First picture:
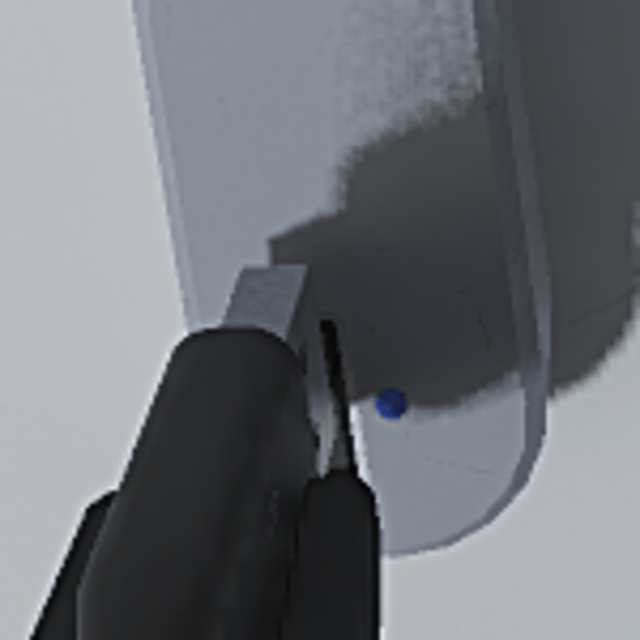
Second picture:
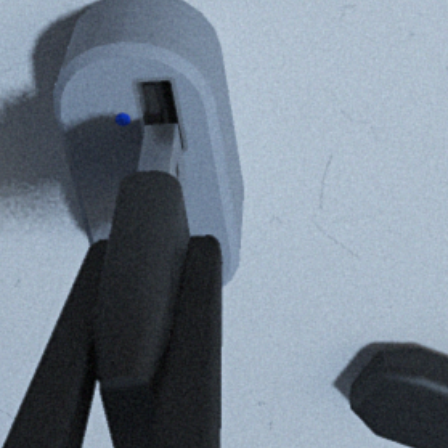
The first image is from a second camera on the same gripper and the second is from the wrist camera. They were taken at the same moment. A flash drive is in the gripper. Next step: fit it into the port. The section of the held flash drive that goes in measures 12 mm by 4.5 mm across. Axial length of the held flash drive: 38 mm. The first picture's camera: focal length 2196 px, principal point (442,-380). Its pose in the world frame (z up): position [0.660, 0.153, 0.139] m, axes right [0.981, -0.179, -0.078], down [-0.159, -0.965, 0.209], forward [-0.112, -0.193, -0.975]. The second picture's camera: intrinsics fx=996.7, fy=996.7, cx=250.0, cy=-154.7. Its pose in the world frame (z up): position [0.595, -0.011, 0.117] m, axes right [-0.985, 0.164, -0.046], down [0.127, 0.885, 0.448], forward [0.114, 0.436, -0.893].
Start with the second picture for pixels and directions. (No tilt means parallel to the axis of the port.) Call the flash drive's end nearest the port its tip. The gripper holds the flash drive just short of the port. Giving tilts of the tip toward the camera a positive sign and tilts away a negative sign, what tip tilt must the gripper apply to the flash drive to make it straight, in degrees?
+2°

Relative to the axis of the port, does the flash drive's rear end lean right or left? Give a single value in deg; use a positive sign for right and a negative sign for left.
+1

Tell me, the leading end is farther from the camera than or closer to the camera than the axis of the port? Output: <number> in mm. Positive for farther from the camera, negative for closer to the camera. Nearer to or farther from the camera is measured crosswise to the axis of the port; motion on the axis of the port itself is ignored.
+5.1

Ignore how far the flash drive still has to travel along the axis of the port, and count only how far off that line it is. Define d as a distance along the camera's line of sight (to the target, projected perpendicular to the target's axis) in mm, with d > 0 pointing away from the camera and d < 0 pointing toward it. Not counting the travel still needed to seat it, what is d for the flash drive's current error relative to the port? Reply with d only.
5.1
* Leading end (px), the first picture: (288,349)
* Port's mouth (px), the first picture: (311,408)
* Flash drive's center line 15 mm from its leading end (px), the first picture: (243,500)
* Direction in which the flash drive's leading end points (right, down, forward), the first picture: [0.10, -0.24, 0.97]
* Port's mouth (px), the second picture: (160,116)
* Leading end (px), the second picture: (167,157)
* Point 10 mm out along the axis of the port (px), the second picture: (150,170)
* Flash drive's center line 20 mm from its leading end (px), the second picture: (151,276)
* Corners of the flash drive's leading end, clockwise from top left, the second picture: (144,124), (177,121), (189,189), (157,191)
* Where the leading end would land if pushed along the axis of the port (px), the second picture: (169,146)
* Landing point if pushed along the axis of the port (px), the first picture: (293,332)
